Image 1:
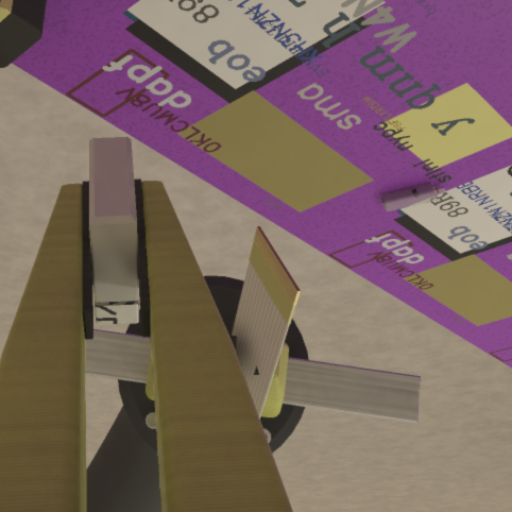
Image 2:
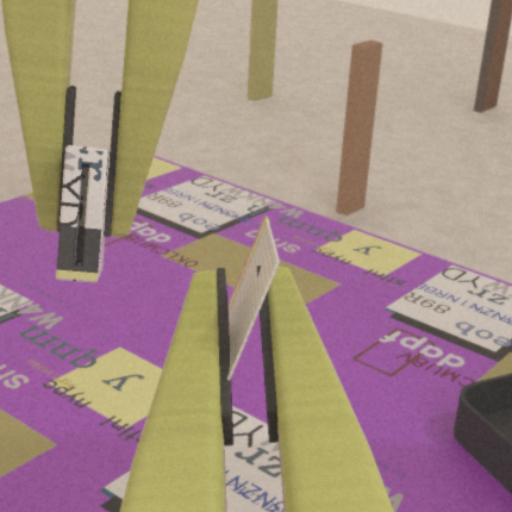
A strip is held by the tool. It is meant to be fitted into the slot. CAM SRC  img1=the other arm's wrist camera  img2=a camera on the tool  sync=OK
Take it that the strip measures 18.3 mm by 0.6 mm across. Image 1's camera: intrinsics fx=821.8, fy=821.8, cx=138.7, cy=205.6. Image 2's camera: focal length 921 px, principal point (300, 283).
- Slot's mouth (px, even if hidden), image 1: (116, 277)
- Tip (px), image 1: (278, 257)
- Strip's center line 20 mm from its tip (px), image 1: (260, 322)
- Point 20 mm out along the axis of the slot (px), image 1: (119, 350)
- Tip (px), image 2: (248, 259)
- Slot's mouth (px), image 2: (81, 214)
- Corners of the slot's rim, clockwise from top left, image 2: (81, 163), (89, 164), (81, 265), (73, 264)
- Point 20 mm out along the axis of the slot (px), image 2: (73, 219)
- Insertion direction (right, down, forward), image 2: [-0.17, -0.11, 0.98]
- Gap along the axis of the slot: 0.1 cm
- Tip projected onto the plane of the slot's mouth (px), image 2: (247, 258)
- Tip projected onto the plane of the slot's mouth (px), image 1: (278, 251)
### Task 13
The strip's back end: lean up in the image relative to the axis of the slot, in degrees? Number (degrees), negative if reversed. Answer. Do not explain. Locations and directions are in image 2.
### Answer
-5
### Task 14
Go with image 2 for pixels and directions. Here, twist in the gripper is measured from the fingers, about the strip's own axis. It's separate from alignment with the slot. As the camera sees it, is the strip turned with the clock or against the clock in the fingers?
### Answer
with
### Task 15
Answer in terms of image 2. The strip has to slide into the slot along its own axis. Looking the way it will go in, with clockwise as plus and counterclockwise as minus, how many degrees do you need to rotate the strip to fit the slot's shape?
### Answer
-16°
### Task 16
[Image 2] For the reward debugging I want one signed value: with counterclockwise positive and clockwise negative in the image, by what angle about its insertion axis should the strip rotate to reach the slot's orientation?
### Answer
16°
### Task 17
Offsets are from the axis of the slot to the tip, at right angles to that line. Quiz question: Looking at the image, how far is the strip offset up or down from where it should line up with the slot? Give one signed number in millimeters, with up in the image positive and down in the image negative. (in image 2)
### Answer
-9 mm
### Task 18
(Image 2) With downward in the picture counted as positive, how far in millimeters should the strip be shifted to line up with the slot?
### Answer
-9 mm
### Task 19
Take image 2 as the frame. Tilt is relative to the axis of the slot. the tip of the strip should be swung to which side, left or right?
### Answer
left
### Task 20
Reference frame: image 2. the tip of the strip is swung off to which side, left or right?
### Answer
right
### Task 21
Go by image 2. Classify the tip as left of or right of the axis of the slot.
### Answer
Right
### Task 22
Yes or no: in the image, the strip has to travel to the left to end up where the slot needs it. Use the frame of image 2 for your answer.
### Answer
Yes
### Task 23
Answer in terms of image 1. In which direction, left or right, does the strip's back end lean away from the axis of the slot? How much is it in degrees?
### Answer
6 degrees left
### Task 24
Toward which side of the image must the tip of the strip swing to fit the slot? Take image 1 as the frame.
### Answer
Left
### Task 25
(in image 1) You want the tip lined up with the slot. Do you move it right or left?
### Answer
Left
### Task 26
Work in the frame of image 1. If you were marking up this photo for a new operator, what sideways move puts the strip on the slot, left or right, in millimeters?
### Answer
Left, 31 mm
